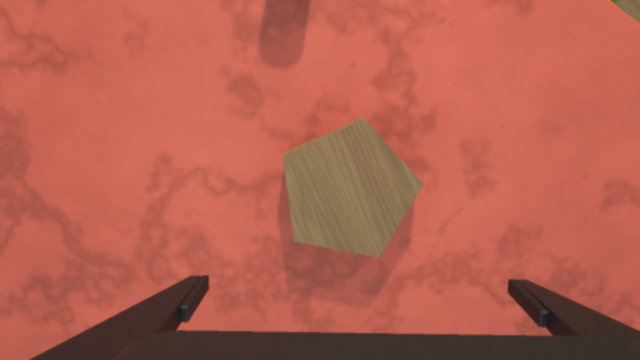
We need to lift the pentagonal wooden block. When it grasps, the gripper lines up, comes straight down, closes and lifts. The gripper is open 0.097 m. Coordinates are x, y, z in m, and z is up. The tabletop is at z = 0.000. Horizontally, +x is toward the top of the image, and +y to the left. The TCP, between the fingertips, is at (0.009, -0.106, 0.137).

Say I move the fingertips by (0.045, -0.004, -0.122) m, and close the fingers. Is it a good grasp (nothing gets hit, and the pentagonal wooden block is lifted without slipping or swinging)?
No
